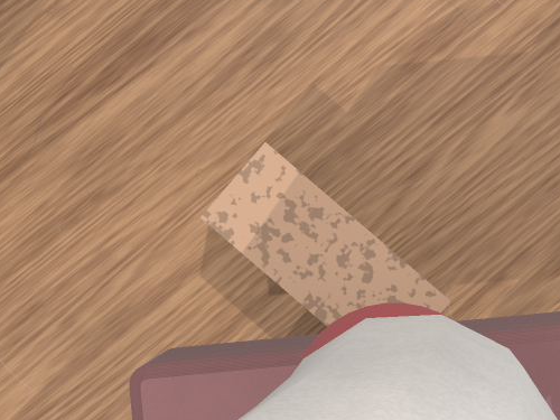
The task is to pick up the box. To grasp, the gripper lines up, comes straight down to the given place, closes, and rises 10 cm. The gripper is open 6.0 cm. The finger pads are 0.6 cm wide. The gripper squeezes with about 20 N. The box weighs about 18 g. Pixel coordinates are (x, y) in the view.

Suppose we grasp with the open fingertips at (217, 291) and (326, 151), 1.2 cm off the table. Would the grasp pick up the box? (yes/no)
yes
